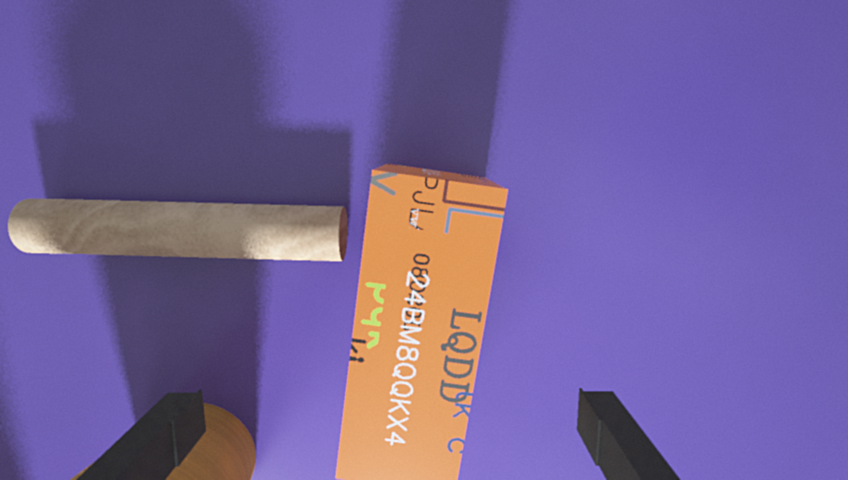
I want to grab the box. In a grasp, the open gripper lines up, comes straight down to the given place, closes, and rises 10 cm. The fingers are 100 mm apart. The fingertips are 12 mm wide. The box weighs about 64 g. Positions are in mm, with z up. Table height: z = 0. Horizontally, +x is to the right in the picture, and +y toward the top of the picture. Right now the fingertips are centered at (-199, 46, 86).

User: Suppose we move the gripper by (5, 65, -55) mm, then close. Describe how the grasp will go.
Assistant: It slips out as the fingers close.
